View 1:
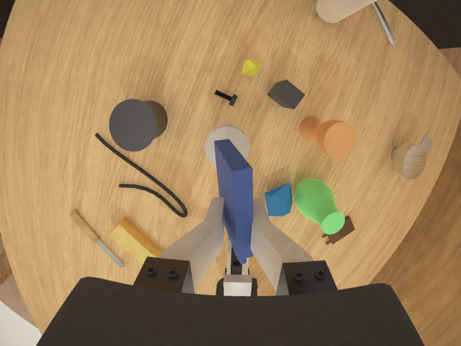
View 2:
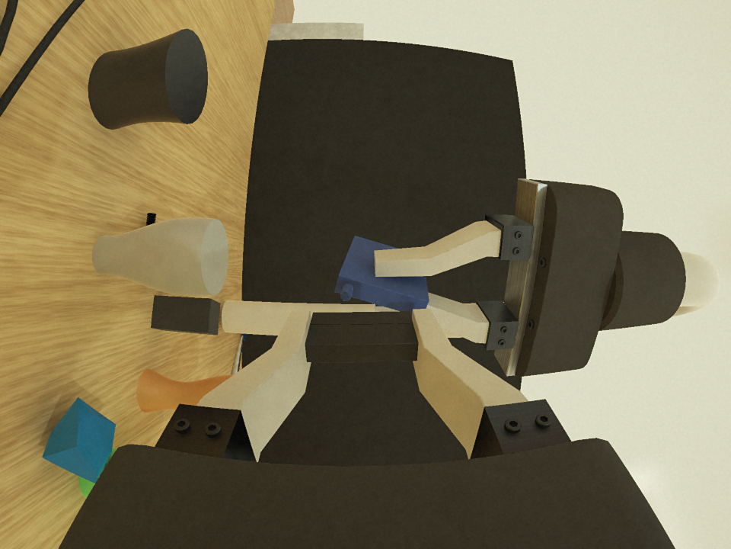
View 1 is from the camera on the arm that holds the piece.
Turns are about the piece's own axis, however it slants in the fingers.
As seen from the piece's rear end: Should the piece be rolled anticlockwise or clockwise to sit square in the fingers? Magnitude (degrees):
16° clockwise
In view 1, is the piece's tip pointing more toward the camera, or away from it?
away
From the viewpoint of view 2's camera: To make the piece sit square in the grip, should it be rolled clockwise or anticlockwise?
anticlockwise
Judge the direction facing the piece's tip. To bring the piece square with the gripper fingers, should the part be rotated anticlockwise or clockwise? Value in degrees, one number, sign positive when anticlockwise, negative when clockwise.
16
